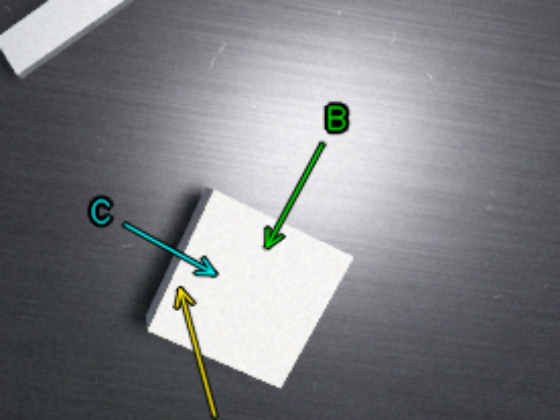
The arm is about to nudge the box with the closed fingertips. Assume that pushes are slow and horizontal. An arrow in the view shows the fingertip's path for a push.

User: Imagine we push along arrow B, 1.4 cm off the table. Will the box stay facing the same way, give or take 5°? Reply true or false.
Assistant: true
